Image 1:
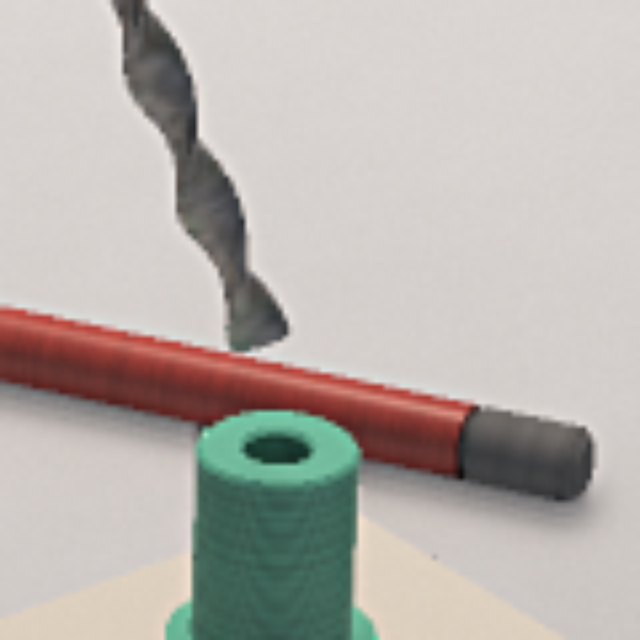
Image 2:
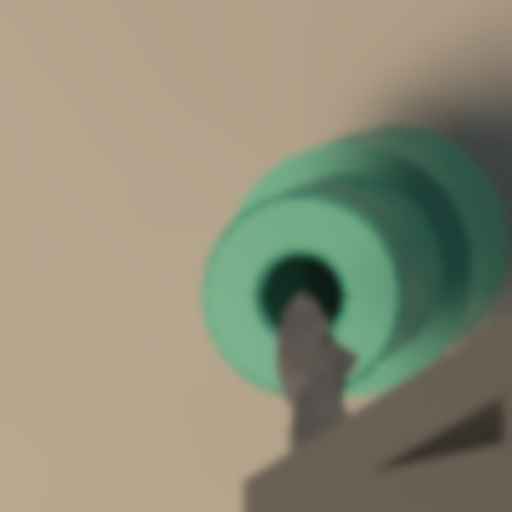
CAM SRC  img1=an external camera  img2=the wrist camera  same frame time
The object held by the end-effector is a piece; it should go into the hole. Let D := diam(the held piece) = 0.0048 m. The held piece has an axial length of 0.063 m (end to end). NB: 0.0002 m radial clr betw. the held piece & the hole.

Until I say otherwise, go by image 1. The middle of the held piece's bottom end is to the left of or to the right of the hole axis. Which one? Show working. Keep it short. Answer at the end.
Leading end at [260, 340], hole at [277, 446]
Gap along the axis ≈ 10.1 mm
Pushed straight in, it lands at [256, 458]
Its miss has a component of 21.1 px left
Scale that way ≈ 13.08 px/mm
Offset = 21.1 / 13.08 = 1.6 mm
Answer: left
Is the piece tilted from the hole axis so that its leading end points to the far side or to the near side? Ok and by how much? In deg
far side, 9 deg
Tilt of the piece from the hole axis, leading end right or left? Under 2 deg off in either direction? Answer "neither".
right
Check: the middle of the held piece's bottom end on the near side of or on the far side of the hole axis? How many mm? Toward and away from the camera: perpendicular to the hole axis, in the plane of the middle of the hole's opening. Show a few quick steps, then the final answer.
Leading end at [260, 340], hole at [277, 446]
Gap along the axis ≈ 10.1 mm
Pushed straight in, it lands at [256, 458]
Its miss has a component of 12.6 px to the near side
Scale that way ≈ 6.09 px/mm
Offset = 12.6 / 6.09 = 2.1 mm
Answer: near side, 2.1 mm
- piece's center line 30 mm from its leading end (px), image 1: [134, 18]
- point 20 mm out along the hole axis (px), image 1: [286, 210]
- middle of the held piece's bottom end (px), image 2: [311, 330]
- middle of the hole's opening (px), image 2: [301, 296]
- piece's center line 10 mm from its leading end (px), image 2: [324, 398]
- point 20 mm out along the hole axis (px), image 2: [238, 332]
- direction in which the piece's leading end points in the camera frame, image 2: [-0.01, -0.50, 0.87]
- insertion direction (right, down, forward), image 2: [0.24, -0.24, 0.94]
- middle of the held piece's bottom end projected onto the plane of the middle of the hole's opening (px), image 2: [340, 312]
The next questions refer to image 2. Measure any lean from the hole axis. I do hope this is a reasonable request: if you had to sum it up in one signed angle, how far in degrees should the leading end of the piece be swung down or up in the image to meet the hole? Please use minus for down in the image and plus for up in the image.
-16°
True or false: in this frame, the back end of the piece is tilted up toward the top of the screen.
False
